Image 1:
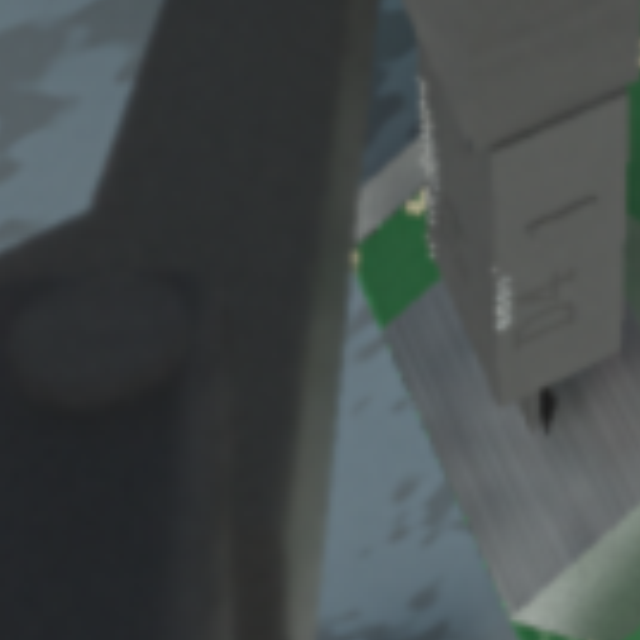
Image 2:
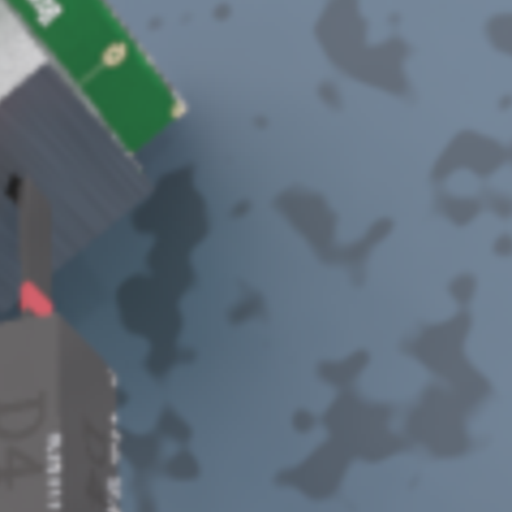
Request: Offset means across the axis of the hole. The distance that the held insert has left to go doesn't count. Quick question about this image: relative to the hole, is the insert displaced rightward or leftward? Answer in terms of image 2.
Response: It's displaced rightward.

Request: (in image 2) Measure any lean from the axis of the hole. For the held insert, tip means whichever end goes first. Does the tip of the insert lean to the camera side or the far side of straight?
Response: It leans to the camera side, by 2°.

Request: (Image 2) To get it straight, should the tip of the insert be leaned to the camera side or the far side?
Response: Lean it 2° to the far side.

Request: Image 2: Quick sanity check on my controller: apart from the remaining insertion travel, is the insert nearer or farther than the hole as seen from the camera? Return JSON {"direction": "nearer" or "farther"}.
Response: {"direction": "nearer"}

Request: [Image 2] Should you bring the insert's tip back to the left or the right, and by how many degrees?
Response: The left, 31°
